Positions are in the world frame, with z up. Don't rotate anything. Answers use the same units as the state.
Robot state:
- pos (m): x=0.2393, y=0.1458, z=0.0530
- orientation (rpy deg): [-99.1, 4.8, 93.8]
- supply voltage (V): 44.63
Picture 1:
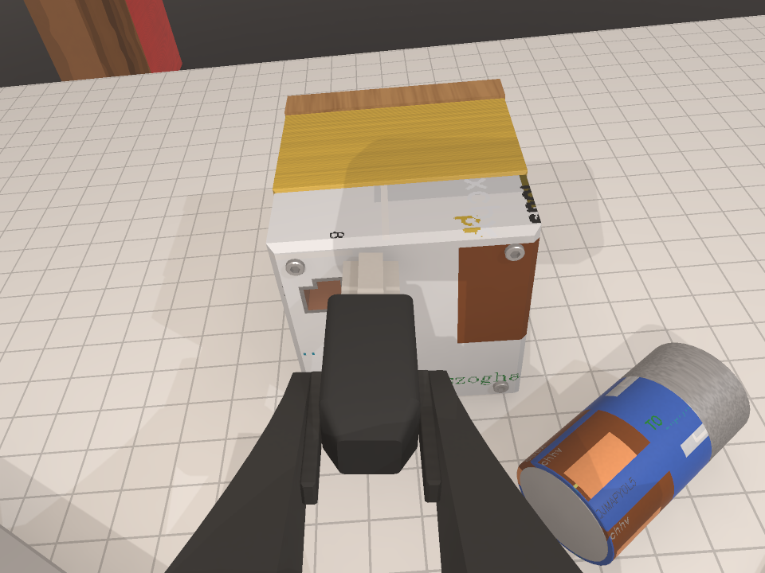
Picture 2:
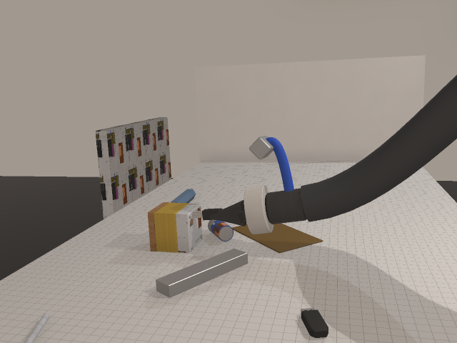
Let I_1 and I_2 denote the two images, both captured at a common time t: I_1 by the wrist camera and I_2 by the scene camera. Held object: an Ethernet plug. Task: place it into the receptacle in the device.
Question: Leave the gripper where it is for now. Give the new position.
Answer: x=0.2393, y=0.1458, z=0.0530
